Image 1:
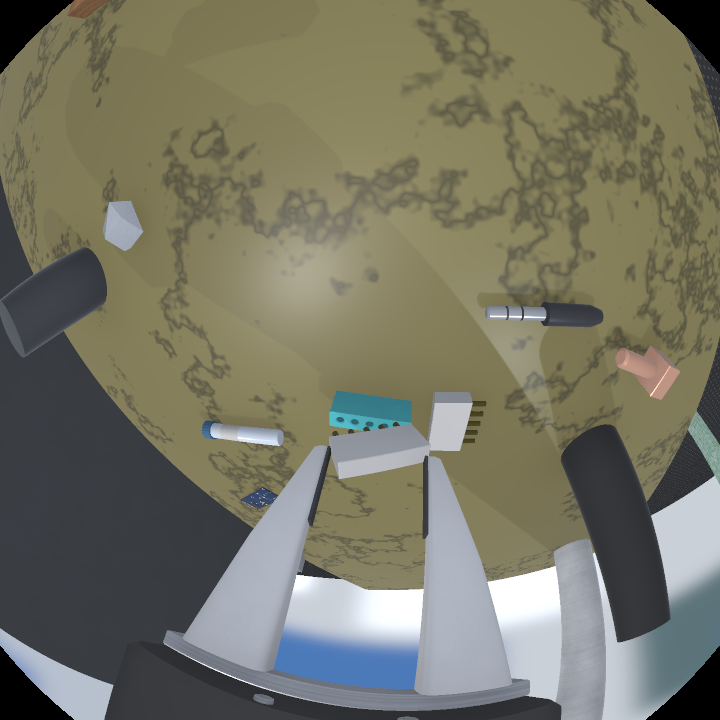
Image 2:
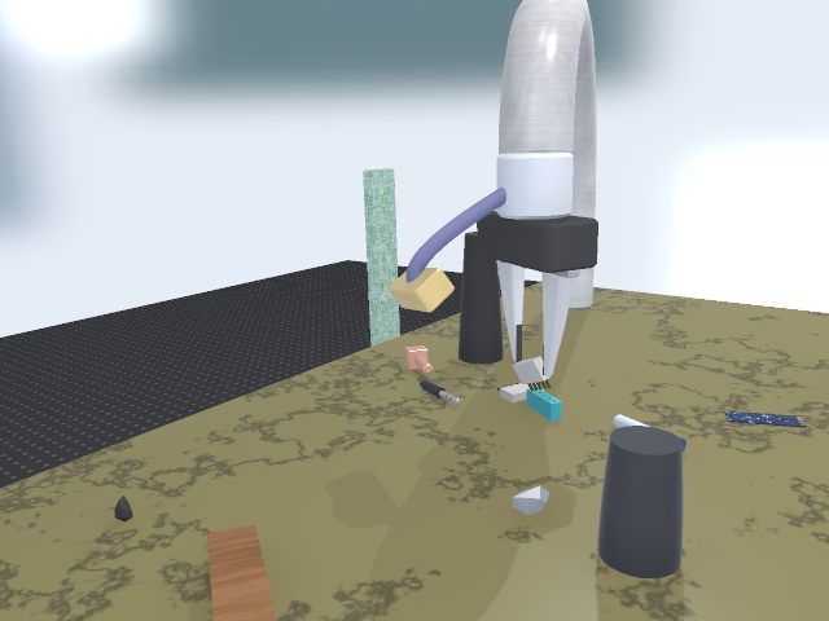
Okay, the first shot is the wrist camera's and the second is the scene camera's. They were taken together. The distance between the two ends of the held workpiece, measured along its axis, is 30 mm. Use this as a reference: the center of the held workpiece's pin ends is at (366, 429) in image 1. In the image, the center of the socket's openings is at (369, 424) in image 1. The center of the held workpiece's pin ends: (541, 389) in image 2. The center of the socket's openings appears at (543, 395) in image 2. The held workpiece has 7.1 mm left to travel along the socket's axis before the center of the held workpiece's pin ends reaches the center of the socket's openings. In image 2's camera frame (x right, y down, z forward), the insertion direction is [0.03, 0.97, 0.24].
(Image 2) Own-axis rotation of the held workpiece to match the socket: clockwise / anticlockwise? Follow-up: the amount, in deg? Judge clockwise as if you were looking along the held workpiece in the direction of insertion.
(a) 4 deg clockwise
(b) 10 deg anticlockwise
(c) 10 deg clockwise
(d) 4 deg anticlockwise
a
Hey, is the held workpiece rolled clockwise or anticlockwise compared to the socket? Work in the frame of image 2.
Anticlockwise
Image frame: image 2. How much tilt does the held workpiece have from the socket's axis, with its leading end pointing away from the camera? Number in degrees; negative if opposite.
-8
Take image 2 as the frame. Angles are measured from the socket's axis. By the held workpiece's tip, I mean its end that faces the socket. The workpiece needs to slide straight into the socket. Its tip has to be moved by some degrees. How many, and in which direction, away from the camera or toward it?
8 degrees, away from the camera.
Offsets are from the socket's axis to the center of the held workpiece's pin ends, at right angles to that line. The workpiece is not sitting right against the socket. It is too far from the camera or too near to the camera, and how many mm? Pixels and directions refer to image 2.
Too near to the camera, by 3 mm.
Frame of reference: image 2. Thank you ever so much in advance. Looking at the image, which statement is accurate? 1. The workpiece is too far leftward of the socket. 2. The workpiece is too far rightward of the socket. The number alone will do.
1
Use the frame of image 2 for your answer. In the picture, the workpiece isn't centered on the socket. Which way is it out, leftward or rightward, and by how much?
Leftward, 3 mm
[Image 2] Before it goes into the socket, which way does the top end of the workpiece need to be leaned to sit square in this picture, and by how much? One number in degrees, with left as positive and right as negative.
-29°
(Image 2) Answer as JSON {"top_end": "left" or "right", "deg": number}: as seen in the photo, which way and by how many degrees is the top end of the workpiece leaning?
{"top_end": "left", "deg": 29}
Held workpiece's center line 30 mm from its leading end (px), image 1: (386, 462)
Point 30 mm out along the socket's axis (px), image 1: (362, 471)
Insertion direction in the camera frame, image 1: [0.14, -0.56, 0.82]
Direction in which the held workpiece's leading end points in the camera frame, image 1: [-0.27, -0.26, 0.93]
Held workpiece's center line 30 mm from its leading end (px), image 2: (526, 361)
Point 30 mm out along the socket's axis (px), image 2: (544, 365)
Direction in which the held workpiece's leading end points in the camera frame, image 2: [0.47, 0.88, 0.00]
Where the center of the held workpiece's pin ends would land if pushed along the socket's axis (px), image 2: (541, 396)
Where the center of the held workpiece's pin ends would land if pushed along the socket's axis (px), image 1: (367, 419)
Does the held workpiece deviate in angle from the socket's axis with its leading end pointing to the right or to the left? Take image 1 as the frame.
Left
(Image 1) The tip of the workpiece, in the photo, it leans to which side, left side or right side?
left
